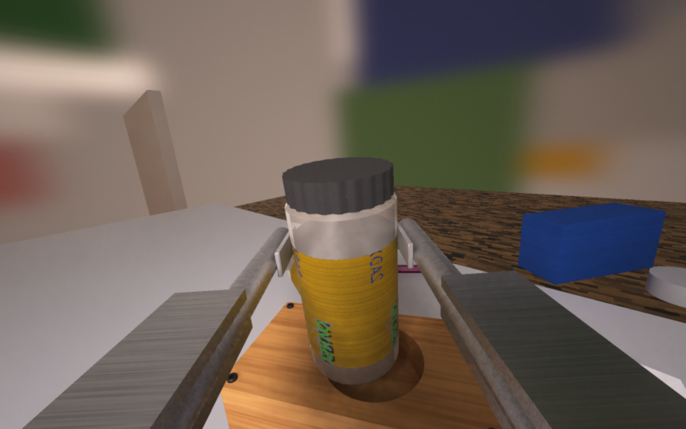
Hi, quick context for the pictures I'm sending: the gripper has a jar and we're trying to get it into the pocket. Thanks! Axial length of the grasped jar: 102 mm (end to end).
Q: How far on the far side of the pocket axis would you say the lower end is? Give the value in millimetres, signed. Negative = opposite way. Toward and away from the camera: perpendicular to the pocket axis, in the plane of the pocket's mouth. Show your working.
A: Lower end at (354, 345), pocket at (372, 355)
Gap along the axis ≈ 3.1 mm
Pushed straight in, it lands at (355, 349)
Its miss has a component of 6.8 px farther from the camera
Scale that way ≈ 1.35 px/mm
Offset = 6.8 / 1.35 = 5.0 mm
Answer: 5.0

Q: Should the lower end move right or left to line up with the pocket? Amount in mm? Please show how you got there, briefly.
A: Lower end at (354, 345), pocket at (372, 355)
Gap along the axis ≈ 3.1 mm
Pushed straight in, it lands at (355, 349)
Its miss has a component of 16.8 px left
Scale that way ≈ 1.78 px/mm
Offset = 16.8 / 1.78 = 9.4 mm
Answer: 9.4 mm right

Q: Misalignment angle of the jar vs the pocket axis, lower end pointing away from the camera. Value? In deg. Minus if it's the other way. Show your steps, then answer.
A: If it were straight, the jar would be seen about 49° from end-on
It's seen about 42° from end-on
Its back end leans 49 - 42 = 7° closer to the camera, so its lower end points farther from the camera
Answer: 7
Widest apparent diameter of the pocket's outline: 101 px
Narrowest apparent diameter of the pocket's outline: 79 px
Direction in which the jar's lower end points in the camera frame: [0.09, 0.92, 0.38]
